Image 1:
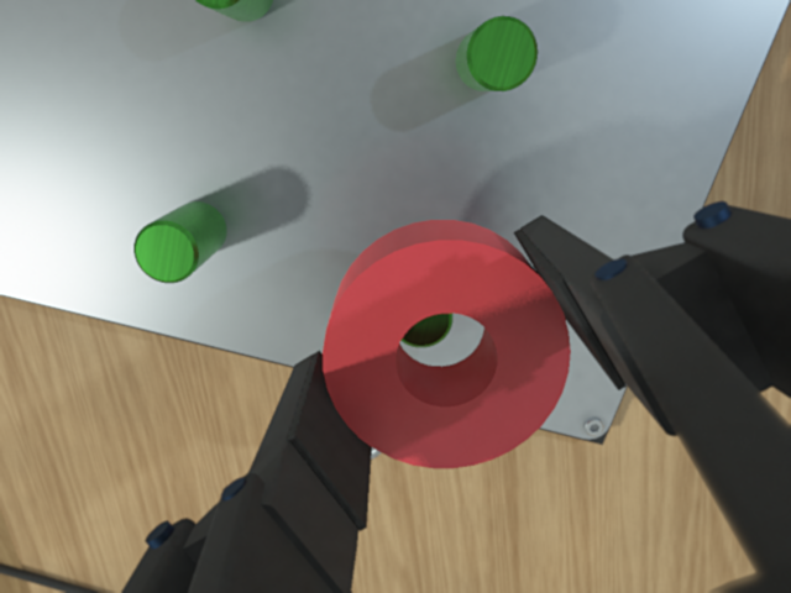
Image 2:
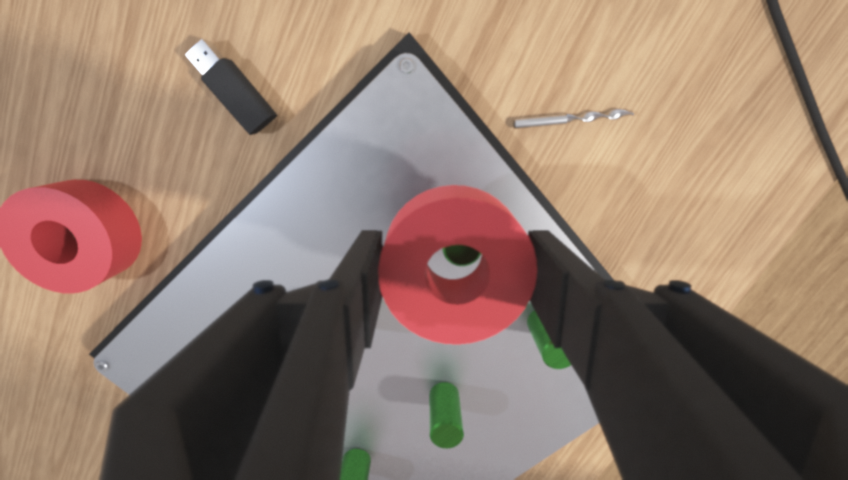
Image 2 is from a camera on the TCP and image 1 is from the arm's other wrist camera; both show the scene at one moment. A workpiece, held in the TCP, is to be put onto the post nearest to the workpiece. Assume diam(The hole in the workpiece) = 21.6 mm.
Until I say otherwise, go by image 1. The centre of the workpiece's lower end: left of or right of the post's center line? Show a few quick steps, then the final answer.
Leading end at (439, 325), post at (421, 320)
Gap along the axis ≈ 7.8 mm
Pushed straight on, it lands at (437, 314)
Its miss has a component of 16.7 px right
Scale that way ≈ 3.92 px/mm
Offset = 16.7 / 3.92 = 4.3 mm
Answer: right
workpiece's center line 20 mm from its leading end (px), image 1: (445, 357)
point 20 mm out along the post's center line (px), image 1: (425, 350)
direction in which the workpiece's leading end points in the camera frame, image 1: [0.00, -0.30, 0.95]
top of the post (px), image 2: (462, 248)
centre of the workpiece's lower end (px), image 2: (453, 252)
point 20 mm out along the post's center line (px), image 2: (467, 267)
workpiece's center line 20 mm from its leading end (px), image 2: (457, 273)
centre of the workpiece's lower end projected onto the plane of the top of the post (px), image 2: (452, 246)

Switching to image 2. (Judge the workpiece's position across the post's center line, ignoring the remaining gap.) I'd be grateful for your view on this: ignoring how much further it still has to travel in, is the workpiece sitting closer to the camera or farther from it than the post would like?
closer
